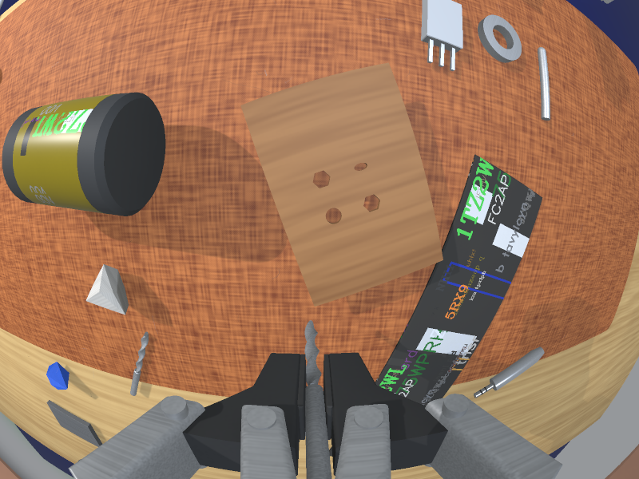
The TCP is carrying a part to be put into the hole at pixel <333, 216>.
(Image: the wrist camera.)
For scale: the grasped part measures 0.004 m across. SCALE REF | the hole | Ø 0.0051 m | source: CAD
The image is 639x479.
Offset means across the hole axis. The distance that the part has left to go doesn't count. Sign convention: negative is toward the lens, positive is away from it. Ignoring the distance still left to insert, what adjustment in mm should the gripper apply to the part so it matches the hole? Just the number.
-31.6

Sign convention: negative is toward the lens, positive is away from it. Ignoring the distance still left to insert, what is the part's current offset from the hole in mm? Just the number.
31.6

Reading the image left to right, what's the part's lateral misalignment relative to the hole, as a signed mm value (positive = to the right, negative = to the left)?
-13.8 mm

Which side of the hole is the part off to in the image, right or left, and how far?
Left, 13.8 mm

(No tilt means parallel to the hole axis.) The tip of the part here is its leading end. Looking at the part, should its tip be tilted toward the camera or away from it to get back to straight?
toward
